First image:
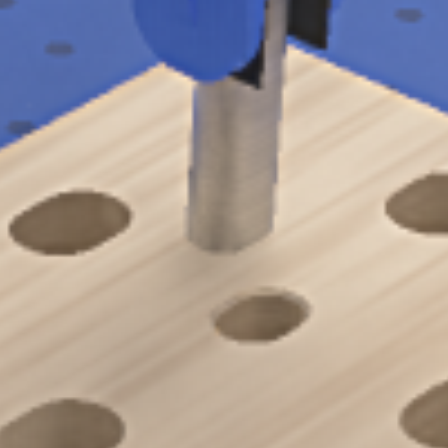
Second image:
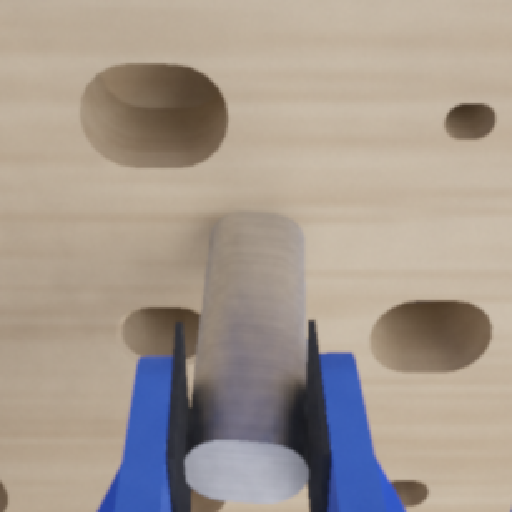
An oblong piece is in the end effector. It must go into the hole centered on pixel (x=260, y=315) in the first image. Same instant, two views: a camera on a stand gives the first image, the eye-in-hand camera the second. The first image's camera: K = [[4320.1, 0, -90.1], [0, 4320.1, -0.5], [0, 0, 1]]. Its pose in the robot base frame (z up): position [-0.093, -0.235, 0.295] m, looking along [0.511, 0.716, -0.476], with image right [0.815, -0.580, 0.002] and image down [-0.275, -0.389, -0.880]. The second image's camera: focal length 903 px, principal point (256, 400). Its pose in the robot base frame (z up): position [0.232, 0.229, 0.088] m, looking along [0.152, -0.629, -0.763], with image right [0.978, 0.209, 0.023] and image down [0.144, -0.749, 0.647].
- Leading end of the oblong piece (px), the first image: (229, 227)
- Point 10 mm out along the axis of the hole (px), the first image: (263, 253)
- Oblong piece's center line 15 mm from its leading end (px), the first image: (235, 141)
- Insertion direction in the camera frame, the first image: [0.00, 0.88, 0.48]
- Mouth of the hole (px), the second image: (165, 336)
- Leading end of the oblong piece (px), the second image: (257, 242)
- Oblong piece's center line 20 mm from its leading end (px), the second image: (252, 331)
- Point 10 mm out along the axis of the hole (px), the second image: (162, 377)
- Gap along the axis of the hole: 0.6 mm
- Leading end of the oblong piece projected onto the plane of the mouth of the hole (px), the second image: (257, 239)
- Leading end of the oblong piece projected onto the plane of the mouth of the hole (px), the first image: (229, 231)

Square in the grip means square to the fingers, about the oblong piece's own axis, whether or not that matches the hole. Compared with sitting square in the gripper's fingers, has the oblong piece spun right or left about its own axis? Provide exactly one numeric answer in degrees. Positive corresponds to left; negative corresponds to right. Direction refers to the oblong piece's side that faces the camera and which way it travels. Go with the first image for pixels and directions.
6.0

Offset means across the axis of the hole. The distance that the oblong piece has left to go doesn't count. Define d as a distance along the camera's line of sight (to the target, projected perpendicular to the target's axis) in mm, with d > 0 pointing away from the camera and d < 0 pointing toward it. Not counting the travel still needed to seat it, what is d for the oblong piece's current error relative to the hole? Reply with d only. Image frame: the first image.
21.5

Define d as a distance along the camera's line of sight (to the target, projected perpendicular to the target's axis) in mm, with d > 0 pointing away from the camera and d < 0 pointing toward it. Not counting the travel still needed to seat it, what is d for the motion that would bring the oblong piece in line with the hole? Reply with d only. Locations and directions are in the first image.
-21.5

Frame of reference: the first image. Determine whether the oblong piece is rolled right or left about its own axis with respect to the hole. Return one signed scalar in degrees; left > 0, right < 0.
4.1

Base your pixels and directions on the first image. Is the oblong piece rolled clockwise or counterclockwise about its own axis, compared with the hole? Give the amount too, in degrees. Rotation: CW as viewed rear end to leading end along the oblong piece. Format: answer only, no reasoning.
4.1° clockwise

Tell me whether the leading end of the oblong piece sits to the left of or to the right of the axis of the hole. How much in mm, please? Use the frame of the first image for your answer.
4.8 mm left

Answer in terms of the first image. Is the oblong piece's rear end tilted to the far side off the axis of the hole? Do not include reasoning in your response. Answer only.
No

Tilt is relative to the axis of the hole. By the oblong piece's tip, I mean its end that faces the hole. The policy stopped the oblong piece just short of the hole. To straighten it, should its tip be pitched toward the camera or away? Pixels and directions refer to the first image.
Its tip should be pitched toward the camera.
